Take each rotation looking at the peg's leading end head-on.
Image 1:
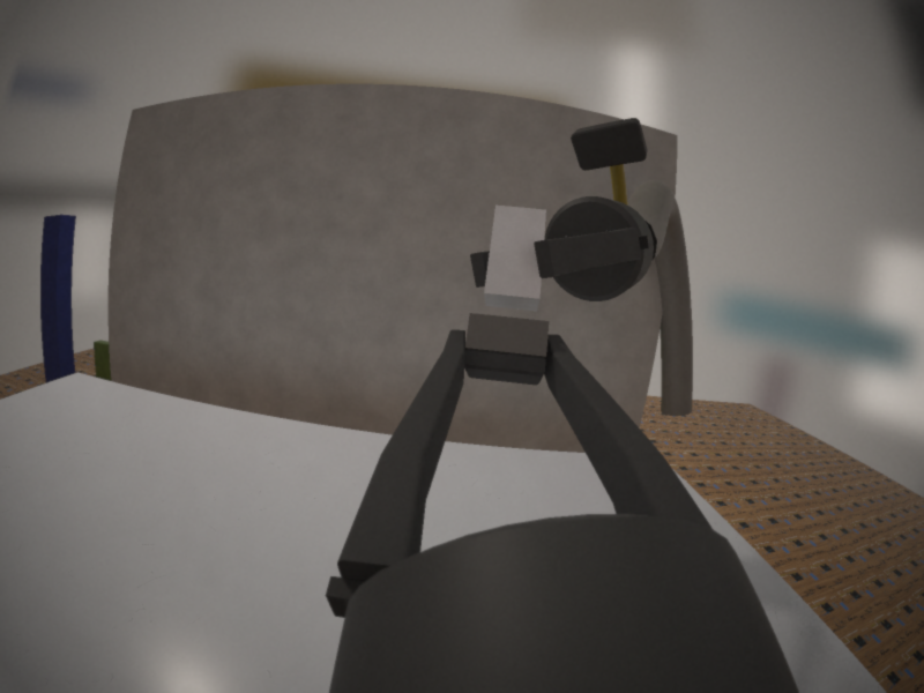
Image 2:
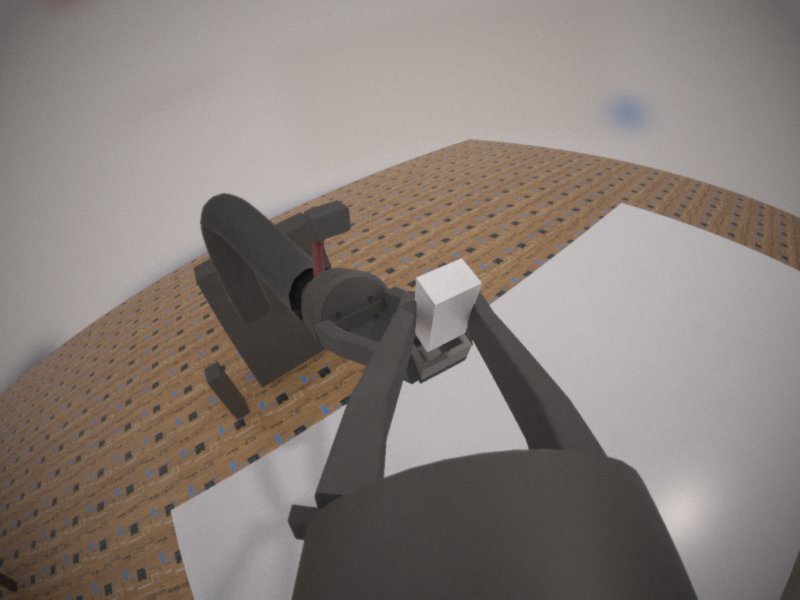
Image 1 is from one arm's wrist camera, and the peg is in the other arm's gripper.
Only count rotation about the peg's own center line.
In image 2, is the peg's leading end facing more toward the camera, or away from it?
away
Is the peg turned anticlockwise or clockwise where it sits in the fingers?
clockwise
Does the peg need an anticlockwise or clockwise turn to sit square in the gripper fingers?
anticlockwise
